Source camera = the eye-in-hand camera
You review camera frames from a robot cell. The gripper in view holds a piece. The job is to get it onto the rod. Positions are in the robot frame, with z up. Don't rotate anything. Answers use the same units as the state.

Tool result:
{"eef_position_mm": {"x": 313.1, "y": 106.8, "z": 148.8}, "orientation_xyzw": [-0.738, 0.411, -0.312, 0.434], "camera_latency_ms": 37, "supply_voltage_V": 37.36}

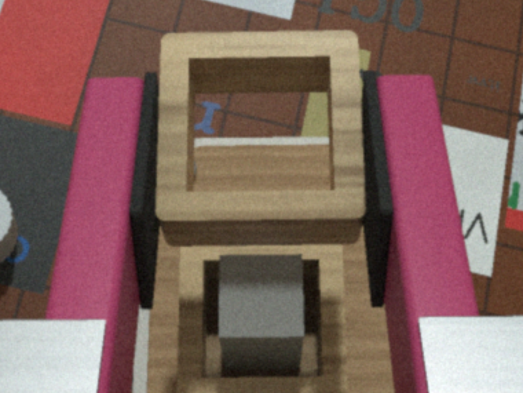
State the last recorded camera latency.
37 ms
